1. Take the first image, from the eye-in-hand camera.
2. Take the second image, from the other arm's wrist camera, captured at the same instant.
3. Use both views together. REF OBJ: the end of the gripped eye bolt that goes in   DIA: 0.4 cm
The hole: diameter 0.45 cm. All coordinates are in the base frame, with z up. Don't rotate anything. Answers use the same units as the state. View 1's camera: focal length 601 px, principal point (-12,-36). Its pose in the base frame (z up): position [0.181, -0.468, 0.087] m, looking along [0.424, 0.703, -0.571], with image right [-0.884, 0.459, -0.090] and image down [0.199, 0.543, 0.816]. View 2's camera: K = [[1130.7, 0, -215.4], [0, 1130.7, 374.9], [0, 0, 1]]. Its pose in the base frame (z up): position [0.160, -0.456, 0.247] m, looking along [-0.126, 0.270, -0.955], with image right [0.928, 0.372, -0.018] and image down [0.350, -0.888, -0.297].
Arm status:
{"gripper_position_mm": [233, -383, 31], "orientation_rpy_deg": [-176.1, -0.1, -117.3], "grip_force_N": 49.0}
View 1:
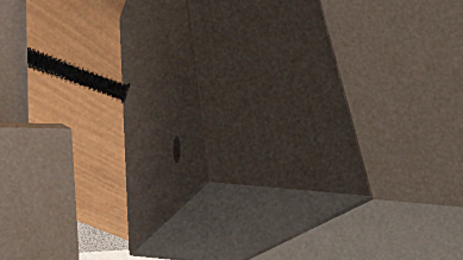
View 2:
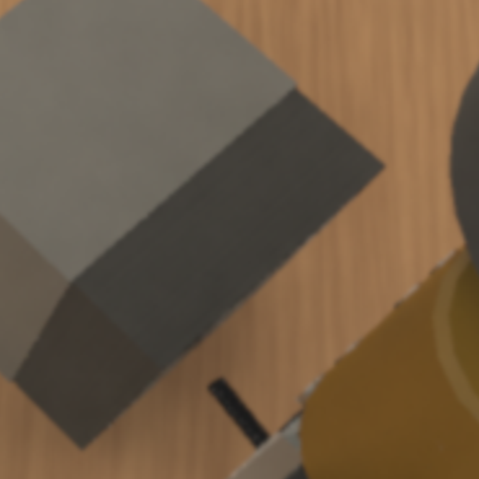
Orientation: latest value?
[-176.1, -0.1, -117.3]
